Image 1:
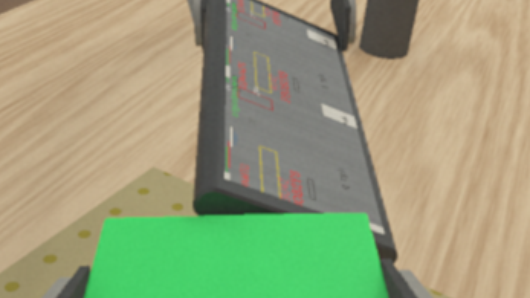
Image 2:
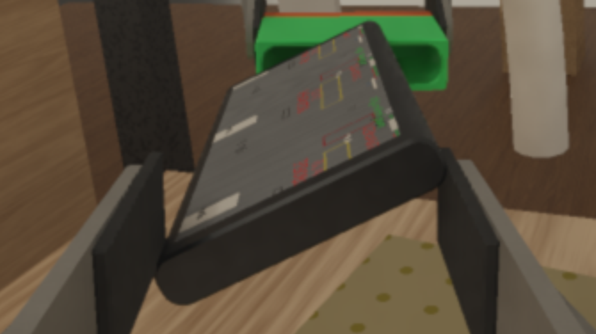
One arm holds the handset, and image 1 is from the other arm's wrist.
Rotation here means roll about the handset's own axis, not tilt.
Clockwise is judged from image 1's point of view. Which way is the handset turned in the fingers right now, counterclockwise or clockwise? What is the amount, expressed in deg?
Clockwise, 26 degrees
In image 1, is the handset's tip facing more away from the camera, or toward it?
Toward
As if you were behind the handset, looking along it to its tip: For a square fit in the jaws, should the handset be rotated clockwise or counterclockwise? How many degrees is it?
Clockwise, 26 degrees
